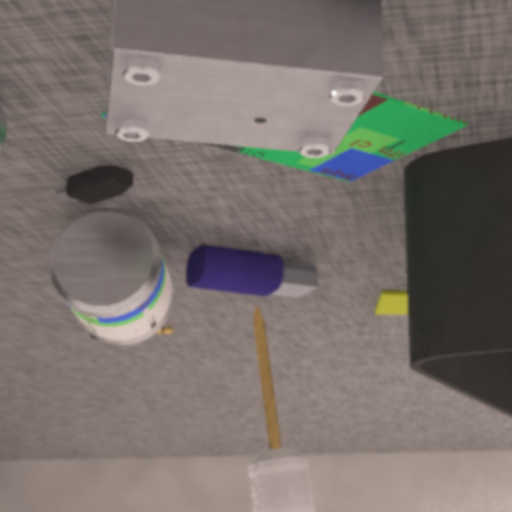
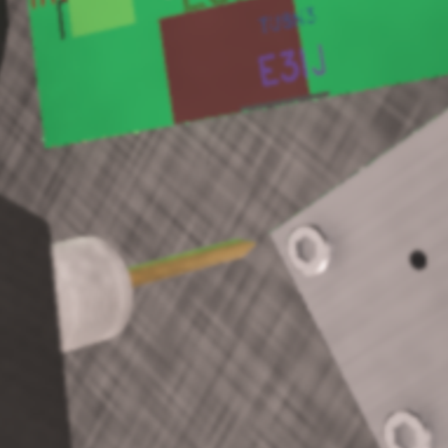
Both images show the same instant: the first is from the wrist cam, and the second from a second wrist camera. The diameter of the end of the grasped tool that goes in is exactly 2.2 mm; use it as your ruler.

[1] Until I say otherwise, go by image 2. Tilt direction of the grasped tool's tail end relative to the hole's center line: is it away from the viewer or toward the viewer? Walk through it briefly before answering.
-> If it were straight, the grasped tool would be seen about 32° from end-on
It's seen about 38° from end-on
Its tail end leans 38 - 32 = 6° away from the viewer, so its tip points toward the viewer
Answer: away

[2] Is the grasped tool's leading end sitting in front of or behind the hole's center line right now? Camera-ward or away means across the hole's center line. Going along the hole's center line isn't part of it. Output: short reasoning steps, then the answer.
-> Image 2: tip at [255, 243], hole at [418, 260]
Image 1: tip at [256, 306], hole at [260, 120]
Let g be the gap along the axis, d the offset away from image 2's camera, and s the offset downward in image 2
s ≈ -3.2 mm
In image 2 it looks 18.9 mm out along the axis: 0.45 g + 0.89 d + 0.01 s = 18.9
In image 1 it looks 35.7 mm out along the axis: 0.91 g + 0.24 d - 0.34 s = 35.7
Solving: g = 37.4 mm, d = 2.4 mm
Answer: behind

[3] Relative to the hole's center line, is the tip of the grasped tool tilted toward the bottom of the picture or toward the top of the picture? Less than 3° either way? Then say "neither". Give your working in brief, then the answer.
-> Tip at [255, 243]
30 mm back along its center line: [94, 287]
If it were straight, that would be at [110, 251]
The difference has a component of 34.9 px toward the bottom of the picture
At about 9.69 px/mm, that's 34.9 / 9.69 = 3.6 mm
Its tail end leans asin(3.6 / 30) = 7° that way, so its tip points toward the top of the picture
Answer: up
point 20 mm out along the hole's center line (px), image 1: [258, 213]
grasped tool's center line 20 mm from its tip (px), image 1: [270, 408]
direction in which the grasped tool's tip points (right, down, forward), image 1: [-0.15, -0.92, 0.36]
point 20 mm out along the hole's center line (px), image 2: [345, 265]
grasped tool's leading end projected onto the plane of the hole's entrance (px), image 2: [400, 235]
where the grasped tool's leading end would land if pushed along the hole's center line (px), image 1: [259, 128]

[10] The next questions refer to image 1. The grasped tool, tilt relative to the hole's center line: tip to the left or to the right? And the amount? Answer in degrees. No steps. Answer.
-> 8° left

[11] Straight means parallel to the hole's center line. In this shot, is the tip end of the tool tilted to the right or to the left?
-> It's tilted to the left.

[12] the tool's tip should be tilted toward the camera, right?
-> yes

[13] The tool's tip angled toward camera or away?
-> away
